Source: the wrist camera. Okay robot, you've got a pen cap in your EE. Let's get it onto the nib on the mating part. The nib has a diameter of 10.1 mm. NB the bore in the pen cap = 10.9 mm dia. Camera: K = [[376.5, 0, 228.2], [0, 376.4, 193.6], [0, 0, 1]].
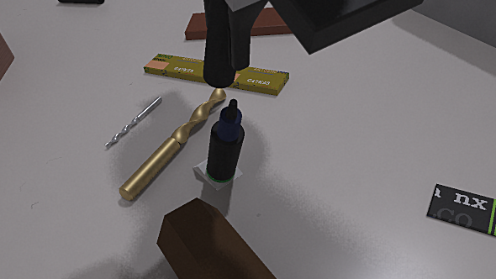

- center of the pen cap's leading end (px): x=218, y=75
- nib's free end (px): x=233, y=102
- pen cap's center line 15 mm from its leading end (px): x=223, y=48
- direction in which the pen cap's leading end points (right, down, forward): [-0.13, 0.38, 0.92]

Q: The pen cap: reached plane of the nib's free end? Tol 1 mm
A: yes
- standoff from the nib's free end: 0.4 mm
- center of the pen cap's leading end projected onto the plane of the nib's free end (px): x=218, y=76
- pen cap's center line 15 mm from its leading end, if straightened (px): x=222, y=47

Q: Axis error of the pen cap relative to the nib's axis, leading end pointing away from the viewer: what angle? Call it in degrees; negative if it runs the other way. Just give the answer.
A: +2

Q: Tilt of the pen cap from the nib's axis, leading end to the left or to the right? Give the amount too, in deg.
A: left, 1°

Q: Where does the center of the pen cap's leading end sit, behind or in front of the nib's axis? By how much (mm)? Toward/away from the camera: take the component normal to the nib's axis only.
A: behind, 11.4 mm

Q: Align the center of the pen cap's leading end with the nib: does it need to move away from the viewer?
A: no
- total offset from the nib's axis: 13.6 mm
